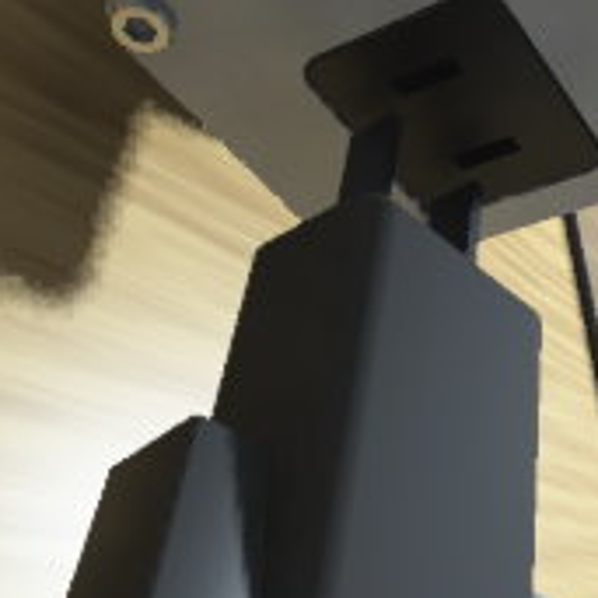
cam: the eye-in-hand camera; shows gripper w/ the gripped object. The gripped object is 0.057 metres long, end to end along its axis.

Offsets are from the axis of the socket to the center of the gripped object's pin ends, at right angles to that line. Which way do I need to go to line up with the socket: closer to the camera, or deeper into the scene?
Closer to the camera.

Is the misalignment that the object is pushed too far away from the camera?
Yes

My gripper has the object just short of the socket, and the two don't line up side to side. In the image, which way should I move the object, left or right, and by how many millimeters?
Right, 3.8 mm

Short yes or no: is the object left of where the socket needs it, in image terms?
Yes

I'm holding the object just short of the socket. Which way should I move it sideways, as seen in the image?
Right.

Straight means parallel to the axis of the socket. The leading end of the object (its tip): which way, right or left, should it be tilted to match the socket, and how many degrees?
Left, 3°

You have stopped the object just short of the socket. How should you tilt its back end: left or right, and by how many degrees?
Right, 3°

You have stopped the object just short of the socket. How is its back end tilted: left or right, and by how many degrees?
Left, 3°

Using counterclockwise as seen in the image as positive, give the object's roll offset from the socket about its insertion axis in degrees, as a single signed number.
11
